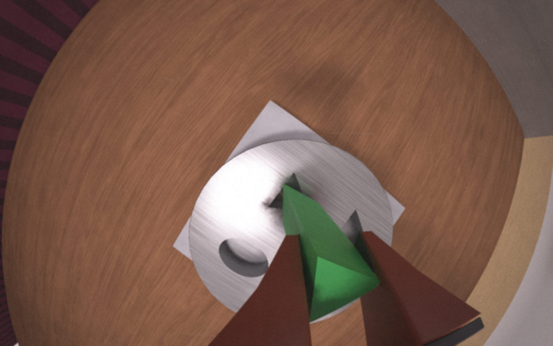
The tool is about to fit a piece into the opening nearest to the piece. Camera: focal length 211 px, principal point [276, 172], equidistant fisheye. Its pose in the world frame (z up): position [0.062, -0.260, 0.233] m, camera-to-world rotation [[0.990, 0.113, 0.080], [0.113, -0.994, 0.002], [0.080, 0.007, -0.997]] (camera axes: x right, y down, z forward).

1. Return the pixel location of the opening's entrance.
[291, 197]

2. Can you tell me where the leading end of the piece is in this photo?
[294, 203]

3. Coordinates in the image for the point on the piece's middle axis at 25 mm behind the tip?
[300, 215]

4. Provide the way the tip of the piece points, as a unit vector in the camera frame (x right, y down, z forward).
[-0.07, -0.18, 0.98]

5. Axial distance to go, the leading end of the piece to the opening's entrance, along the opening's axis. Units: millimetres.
Hard to tell from nearly end-on: probably 2 to 20 mm. A side view would help.

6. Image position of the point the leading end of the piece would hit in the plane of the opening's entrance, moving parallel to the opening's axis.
[293, 199]

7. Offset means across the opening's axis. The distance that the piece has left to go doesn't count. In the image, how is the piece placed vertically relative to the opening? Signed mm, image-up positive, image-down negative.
-2.3 mm

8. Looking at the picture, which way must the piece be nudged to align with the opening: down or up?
Up

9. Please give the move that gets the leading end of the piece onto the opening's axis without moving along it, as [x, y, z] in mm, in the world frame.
[-2.3, 2.0, 0.1]

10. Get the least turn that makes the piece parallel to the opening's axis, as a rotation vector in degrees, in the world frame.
[-4, -4, -1]

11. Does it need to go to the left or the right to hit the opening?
left

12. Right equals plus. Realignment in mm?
-2.1 mm

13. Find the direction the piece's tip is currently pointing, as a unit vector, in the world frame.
[-0.02, 0.17, -0.99]

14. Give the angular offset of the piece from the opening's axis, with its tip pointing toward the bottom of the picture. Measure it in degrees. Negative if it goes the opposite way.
-4

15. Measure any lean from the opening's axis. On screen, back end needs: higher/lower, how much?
Higher, 4°

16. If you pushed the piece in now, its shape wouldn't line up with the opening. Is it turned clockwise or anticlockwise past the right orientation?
It's turned anticlockwise past it.

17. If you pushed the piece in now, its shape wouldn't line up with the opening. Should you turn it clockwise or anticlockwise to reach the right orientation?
Turn it clockwise.

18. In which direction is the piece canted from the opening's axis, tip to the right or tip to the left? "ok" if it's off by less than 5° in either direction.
ok

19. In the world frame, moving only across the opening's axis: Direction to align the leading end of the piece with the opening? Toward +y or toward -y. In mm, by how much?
2.0 mm +y
